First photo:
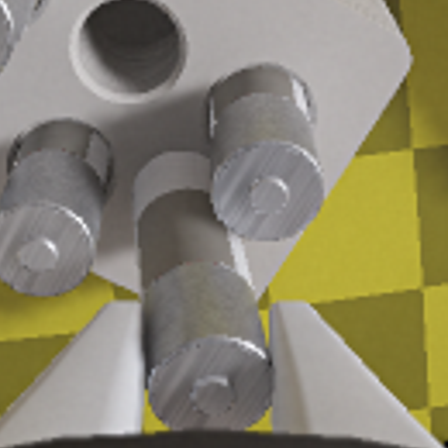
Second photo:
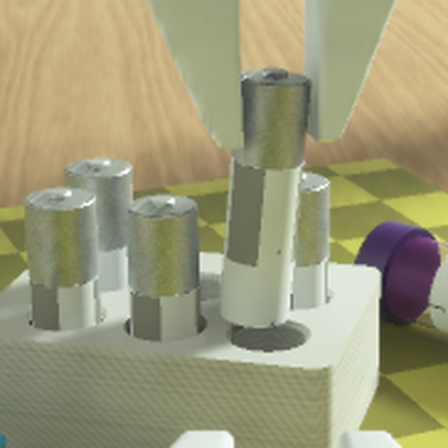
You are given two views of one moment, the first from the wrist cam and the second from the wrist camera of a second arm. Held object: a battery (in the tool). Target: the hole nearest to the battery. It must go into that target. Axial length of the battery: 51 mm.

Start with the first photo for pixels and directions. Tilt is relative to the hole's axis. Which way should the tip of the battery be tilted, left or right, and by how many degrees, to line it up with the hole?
Right, 5 degrees
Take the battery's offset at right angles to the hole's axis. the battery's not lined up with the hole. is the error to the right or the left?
to the left
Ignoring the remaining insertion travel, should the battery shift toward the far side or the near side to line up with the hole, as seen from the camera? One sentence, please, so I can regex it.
It should shift toward the far side.
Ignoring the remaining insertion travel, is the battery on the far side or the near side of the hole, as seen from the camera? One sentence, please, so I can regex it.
It is on the near side.
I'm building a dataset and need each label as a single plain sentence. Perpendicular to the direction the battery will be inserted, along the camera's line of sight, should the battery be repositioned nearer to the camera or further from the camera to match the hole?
It should be repositioned further from the camera.
